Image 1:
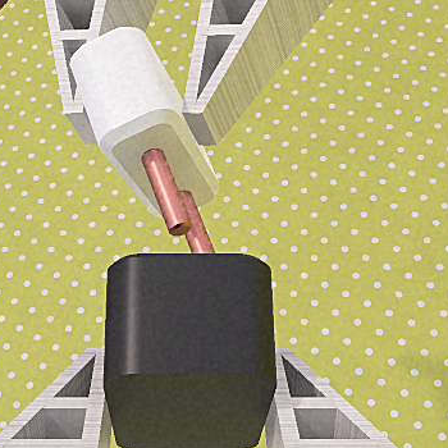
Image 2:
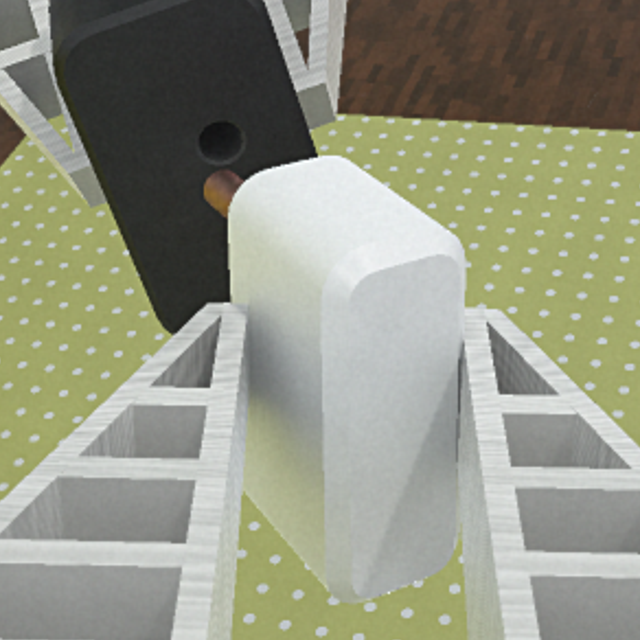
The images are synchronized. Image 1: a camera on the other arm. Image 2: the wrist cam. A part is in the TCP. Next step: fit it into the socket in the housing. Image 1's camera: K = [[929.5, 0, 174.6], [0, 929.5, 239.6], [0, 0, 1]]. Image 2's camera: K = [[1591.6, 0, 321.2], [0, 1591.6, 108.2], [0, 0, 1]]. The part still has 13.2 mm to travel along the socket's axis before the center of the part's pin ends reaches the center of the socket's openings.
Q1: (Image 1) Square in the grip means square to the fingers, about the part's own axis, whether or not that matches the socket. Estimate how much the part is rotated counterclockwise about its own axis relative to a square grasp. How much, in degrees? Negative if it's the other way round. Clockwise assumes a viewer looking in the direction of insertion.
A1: 2

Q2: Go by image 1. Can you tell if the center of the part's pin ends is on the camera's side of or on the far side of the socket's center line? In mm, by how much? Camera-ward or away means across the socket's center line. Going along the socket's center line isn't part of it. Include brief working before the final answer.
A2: Image 1: tip at x=195, y=249, socket at x=173, y=320
Image 2: tip at x=222, y=262, socket at x=245, y=207
Let g be the gap along the axis, d the offset away from image 1's camera, and s the offset to the right in image 1
s ≈ 4.1 mm
In image 1 it looks 13.0 mm out along the axis: 0.93 g - 0.36 d = 13.0
In image 2 it looks 5.3 mm out along the axis: 0.51 g + 0.86 d + 0.05 s = 5.3
Solving: g = 13.2 mm, d = -1.9 mm
Final answer: camera's side, 1.9 mm

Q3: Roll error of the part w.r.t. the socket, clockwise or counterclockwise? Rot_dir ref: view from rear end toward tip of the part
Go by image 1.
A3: clockwise

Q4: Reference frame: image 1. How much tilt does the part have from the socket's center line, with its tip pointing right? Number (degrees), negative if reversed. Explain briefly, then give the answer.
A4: Tip at x=195, y=249
30 mm back along its center line: x=145, y=121
If it were straight, that would be at x=194, y=113
The difference has a component of 48.4 px left
At about 5.04 px/mm, that's 48.4 / 5.04 = 9.6 mm
Its rear end leans asin(9.6 / 30) = 19° that way, so its tip points right
Final answer: 19
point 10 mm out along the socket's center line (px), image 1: x=173, y=269
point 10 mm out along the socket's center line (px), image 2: x=257, y=249
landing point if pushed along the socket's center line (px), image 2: x=208, y=205
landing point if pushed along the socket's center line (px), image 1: x=196, y=316
